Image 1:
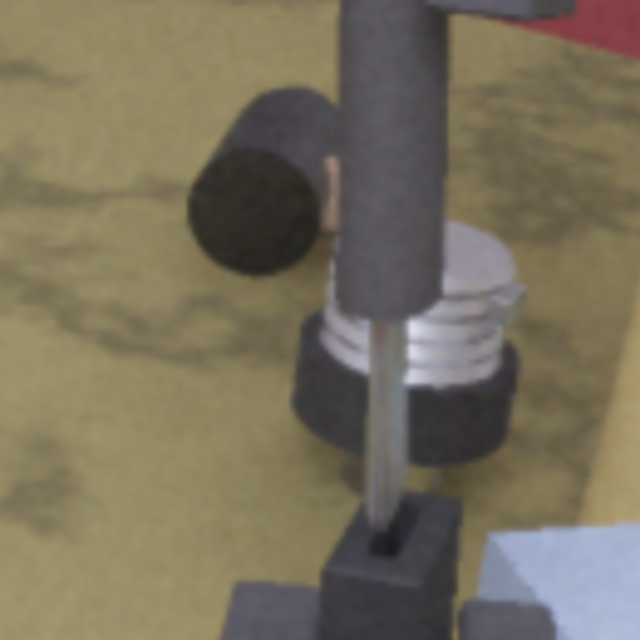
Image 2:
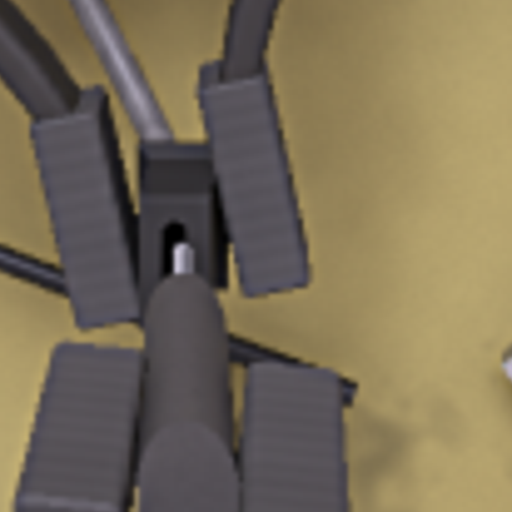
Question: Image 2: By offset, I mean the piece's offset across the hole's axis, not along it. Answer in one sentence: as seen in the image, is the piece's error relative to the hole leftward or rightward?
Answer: Its error is rightward.
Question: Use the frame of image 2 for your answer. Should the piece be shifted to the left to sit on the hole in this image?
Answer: Yes
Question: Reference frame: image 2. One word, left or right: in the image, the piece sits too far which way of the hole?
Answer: right
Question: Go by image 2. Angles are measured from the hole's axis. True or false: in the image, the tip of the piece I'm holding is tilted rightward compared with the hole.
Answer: False
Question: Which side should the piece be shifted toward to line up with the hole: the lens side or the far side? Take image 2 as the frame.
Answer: the lens side
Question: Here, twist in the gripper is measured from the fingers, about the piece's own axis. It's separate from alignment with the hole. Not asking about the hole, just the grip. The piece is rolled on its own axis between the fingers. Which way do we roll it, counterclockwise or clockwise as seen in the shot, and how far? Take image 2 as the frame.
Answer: Clockwise, 9°
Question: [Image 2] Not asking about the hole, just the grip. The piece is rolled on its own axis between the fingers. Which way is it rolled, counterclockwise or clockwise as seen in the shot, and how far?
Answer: Counterclockwise, 9°
